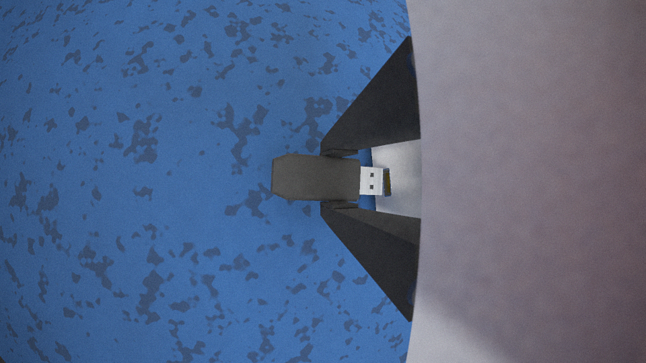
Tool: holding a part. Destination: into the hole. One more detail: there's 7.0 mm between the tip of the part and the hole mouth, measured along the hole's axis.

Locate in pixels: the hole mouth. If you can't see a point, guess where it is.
(386, 182)
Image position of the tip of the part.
(380, 181)
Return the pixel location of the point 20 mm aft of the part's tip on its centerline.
(339, 179)
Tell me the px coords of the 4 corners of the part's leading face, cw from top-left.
(378, 168), (383, 168), (382, 195), (376, 194)
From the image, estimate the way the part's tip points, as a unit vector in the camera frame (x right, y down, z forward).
[0.94, 0.05, 0.33]
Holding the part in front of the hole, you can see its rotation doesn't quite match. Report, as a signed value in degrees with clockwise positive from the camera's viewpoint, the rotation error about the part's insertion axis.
+9 degrees
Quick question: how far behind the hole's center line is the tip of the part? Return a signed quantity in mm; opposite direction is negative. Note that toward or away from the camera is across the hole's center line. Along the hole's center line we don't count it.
-4.3
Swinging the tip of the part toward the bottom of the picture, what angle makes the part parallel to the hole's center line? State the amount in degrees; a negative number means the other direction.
-3
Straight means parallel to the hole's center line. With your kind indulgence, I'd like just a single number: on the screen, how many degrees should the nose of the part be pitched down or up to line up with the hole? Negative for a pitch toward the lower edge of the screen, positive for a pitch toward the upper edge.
+3°
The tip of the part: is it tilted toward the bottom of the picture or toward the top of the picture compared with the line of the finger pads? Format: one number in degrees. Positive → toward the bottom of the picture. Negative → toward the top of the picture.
3
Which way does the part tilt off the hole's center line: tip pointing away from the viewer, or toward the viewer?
Toward
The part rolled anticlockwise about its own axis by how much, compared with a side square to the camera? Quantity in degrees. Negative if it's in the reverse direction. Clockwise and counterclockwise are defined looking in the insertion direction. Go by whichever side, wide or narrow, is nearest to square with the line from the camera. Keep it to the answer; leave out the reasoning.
1
